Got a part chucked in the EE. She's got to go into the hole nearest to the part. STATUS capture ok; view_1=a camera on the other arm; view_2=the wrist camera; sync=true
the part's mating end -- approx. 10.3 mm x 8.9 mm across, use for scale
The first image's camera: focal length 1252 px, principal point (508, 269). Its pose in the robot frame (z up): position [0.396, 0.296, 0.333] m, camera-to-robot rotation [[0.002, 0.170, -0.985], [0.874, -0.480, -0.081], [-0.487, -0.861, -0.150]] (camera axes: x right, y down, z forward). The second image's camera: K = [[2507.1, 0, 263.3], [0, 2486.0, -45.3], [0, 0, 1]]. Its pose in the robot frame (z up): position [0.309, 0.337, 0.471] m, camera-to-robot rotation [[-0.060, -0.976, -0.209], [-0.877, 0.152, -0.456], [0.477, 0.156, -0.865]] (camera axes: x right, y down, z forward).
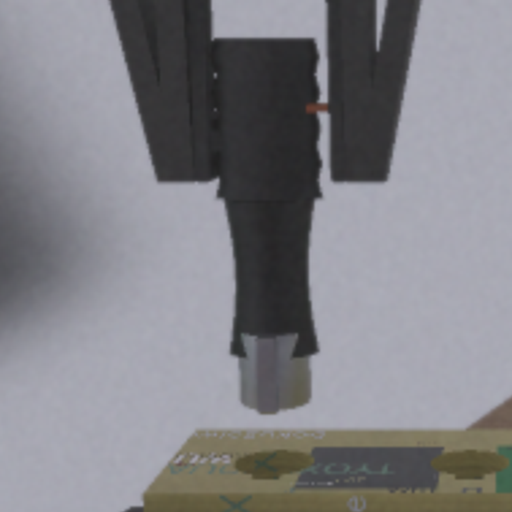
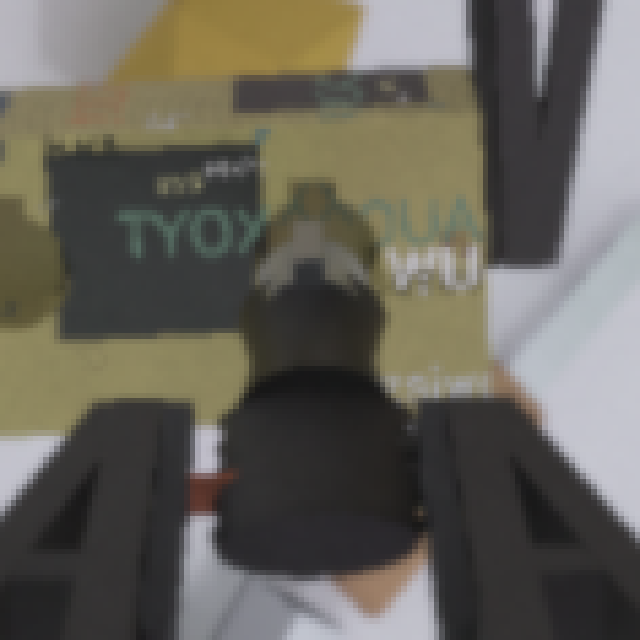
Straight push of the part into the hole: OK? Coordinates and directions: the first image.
Yes. It's lined up and straight, so guide it straight in.

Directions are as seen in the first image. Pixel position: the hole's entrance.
(274, 462)

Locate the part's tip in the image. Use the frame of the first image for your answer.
(276, 401)

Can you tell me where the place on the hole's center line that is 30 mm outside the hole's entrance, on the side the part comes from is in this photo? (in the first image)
(266, 230)

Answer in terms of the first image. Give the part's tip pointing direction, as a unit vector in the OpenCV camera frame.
[0.00, 0.99, 0.17]

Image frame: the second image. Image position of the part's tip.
(311, 290)

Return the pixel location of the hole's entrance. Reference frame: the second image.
(316, 256)

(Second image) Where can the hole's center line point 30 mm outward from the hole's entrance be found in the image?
(321, 397)

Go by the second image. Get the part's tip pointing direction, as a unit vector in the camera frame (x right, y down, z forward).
[0.01, -0.21, 0.98]

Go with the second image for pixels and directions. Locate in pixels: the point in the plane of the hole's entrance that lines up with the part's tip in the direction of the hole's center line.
(310, 256)

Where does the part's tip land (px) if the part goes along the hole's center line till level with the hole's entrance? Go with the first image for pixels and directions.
(278, 462)

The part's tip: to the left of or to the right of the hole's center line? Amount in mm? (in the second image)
left, 0.5 mm

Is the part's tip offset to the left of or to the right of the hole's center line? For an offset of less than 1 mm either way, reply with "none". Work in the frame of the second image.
none

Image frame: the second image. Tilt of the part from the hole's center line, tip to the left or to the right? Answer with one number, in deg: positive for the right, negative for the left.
0

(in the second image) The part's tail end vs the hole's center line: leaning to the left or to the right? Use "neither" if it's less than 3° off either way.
neither
